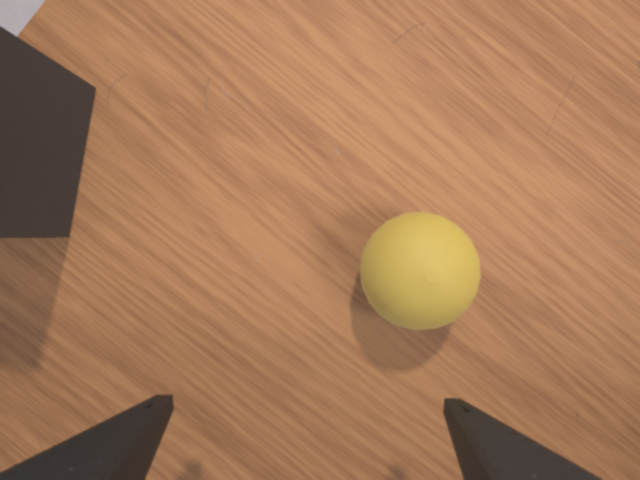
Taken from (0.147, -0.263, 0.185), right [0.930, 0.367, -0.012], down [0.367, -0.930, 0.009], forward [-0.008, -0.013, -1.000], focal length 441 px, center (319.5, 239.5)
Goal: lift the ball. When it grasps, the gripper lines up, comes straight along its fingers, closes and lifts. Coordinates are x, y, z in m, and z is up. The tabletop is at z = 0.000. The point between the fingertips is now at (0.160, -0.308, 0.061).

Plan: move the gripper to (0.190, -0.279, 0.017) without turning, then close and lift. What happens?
A finger catches its edge, and pushes it aside.

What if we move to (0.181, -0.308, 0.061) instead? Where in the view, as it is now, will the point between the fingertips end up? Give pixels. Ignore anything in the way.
(380, 432)

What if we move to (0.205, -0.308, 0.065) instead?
(463, 470)

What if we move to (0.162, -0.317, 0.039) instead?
(308, 404)

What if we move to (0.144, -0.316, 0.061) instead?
(245, 408)

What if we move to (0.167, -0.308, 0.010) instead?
(331, 360)

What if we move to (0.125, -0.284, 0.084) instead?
(202, 286)

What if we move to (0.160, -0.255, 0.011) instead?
(362, 229)
